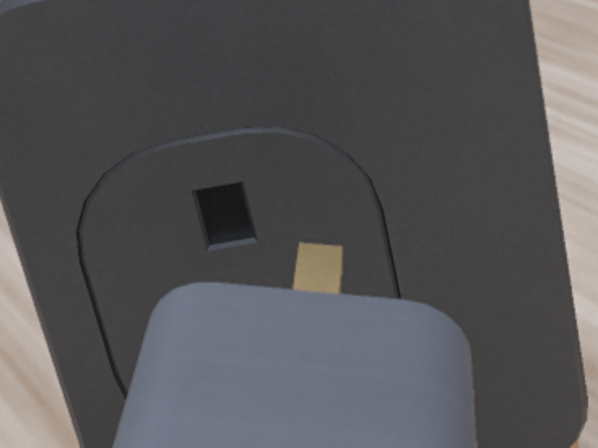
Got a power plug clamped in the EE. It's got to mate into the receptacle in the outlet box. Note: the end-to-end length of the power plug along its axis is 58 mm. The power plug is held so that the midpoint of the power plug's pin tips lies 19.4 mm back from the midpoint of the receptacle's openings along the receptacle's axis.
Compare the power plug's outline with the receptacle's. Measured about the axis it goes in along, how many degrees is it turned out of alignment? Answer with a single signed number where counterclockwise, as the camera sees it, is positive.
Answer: -12 degrees

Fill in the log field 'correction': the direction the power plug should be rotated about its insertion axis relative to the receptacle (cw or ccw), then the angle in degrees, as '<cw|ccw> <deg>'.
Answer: ccw 12

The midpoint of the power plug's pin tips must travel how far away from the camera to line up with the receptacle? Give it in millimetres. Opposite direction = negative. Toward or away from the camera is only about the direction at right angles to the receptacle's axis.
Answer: 8

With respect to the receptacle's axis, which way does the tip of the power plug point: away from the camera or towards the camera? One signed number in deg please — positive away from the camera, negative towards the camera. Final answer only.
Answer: -1

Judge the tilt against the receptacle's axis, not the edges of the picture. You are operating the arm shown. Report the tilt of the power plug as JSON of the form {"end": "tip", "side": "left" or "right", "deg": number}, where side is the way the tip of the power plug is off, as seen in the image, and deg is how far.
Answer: {"end": "tip", "side": "right", "deg": 8}

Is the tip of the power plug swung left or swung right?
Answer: It's swung right.
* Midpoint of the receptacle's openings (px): (245, 295)
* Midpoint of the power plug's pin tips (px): (318, 360)
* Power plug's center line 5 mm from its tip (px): (314, 401)
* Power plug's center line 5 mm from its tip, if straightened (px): (321, 401)
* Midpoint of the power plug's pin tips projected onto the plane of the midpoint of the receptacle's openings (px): (308, 232)
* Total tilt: 8°
